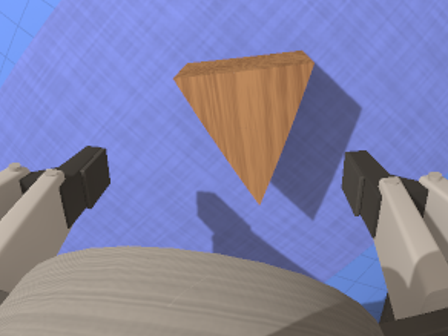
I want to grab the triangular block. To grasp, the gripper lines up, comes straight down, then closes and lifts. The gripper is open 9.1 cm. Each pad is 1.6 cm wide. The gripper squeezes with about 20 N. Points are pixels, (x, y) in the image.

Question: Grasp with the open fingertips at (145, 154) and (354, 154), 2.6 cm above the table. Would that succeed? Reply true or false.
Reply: true
